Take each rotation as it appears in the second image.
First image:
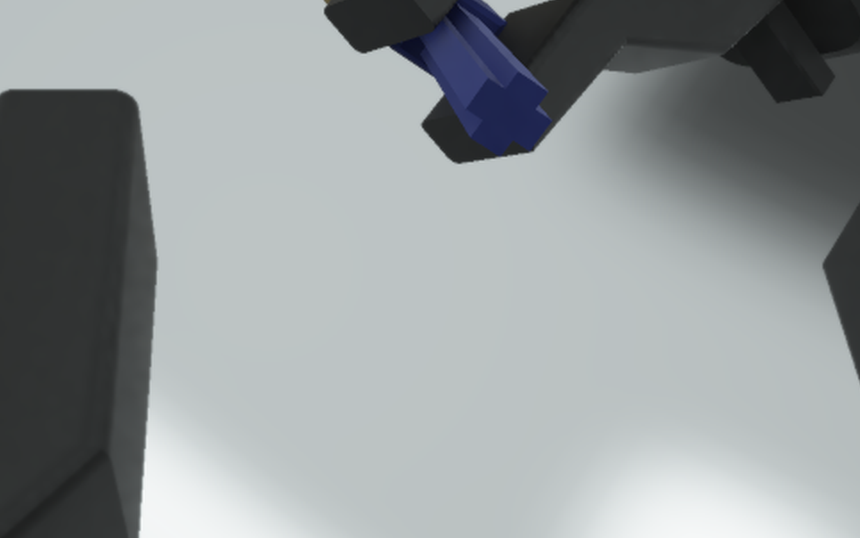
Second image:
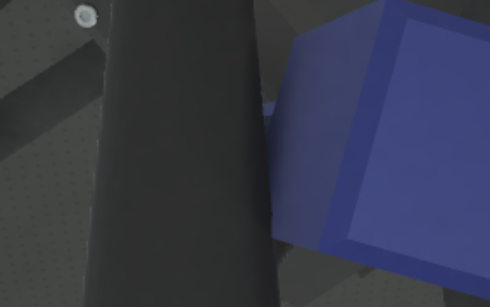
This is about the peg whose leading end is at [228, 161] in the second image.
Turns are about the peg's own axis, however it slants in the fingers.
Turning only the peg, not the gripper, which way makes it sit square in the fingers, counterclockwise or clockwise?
Counterclockwise
